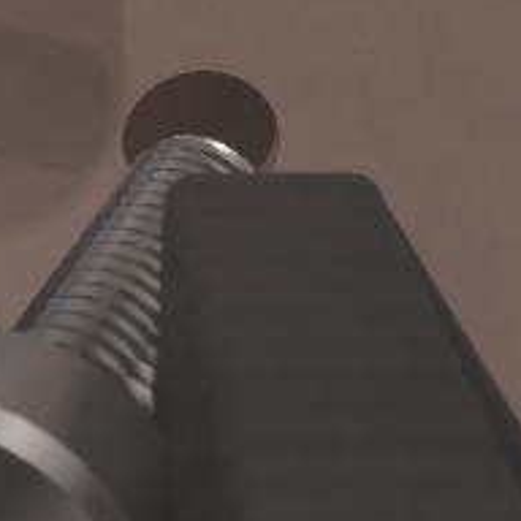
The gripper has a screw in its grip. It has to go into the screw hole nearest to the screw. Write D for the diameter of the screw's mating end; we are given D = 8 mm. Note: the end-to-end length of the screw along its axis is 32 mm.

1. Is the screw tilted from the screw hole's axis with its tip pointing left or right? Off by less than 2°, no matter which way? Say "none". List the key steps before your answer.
Tip at [200, 199]
20 mm back along its center line: [66, 409]
If it were straight, that would be at [255, 429]
The difference has a component of 179.4 px left
At about 23.54 px/mm, that's 179.4 / 23.54 = 7.6 mm
Its rear end leans asin(7.6 / 20) = 22° that way, so its tip points right
So: right
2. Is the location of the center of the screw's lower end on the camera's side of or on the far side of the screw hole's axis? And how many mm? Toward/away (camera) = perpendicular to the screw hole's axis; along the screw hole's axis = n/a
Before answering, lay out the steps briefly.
Tip at [200, 199], screw hole at [200, 142]
Gap along the axis ≈ 5.4 mm
Pushed straight in, it lands at [189, 153]
Its miss has a component of 7.4 px away from the camera
Scale that way ≈ 16.17 px/mm
Offset = 7.4 / 16.17 = 0.5 mm
So: 0.5 mm to the far side
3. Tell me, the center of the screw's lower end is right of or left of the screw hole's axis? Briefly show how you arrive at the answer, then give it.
Tip at [200, 199], screw hole at [200, 142]
Gap along the axis ≈ 5.4 mm
Pushed straight in, it lands at [189, 153]
Its miss has a component of 13.5 px left
Scale that way ≈ 18.15 px/mm
Offset = 13.5 / 18.15 = 0.7 mm
So: left
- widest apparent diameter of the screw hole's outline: 158 px
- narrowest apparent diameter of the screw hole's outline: 140 px
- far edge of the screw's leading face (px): [214, 265]
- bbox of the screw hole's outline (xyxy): [122, 71, 279, 212]
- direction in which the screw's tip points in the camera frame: [0.39, -0.33, 0.86]
